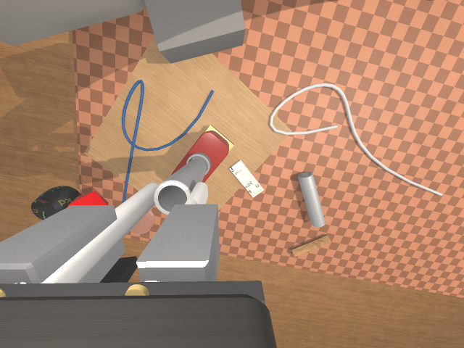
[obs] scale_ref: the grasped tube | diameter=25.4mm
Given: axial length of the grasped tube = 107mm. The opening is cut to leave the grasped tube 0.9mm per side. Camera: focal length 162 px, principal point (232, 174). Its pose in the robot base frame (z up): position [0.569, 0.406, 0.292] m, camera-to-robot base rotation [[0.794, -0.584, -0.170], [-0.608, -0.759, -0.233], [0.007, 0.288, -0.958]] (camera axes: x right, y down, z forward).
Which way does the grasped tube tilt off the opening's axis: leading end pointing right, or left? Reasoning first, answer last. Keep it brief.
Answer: Leading end at (196, 168)
50 mm back along its center line: (189, 178)
If it were straight, that would be at (186, 181)
The difference has a component of 2.8 px right
At about 1.0 px/mm, that's 2.8 / 1.0 = 2.8 mm
Its tail end leans asin(2.8 / 50) = 3° that way, so its leading end points left
Final answer: Left
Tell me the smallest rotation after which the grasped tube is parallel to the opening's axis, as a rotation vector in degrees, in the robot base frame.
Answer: [1, -5, 0]
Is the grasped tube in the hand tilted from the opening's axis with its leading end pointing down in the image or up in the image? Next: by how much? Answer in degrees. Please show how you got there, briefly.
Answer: Leading end at (196, 168)
50 mm back along its center line: (189, 178)
If it were straight, that would be at (186, 181)
The difference has a component of 3.5 px up in the image
At about 0.94 px/mm, that's 3.5 / 0.94 = 3.7 mm
Its tail end leans asin(3.7 / 50) = 4° that way, so its leading end points down in the image
Final answer: 4° down
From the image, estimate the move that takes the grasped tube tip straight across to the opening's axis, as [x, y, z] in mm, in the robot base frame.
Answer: [1.1, 1.5, 0.0]
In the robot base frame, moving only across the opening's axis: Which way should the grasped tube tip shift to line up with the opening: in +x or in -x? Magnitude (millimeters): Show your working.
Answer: Move right ≈ 0.0 mm, along [0.79, -0.61, 0.00]
Move down in the image ≈ -1.9 mm, along [-0.61, -0.79, 0.00]
x: 0.0 × 0.79 + -1.9 × -0.61 = 1.2 mm
Final answer: 1.2 mm +x
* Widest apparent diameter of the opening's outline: 20 px
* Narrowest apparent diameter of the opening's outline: 19 px
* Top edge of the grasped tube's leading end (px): (196, 159)
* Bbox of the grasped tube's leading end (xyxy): [186, 159, 206, 178]
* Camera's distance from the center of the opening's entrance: 22.4 cm
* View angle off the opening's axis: 18°
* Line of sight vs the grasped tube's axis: 14°
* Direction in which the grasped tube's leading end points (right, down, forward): [-0.06, -0.22, 0.97]
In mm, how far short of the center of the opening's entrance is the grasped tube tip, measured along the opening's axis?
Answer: Hard to tell at this size: roughly 0 to 18 mm. A closer look would help.
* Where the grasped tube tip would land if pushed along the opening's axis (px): (198, 167)
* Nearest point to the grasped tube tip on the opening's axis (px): (196, 167)
